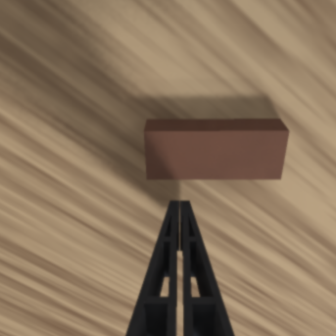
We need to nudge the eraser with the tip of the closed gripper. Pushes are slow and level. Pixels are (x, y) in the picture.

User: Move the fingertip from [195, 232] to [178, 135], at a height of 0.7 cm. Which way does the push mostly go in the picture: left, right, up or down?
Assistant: up

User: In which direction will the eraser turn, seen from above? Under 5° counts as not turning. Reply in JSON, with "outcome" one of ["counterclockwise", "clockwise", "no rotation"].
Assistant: {"outcome": "clockwise"}
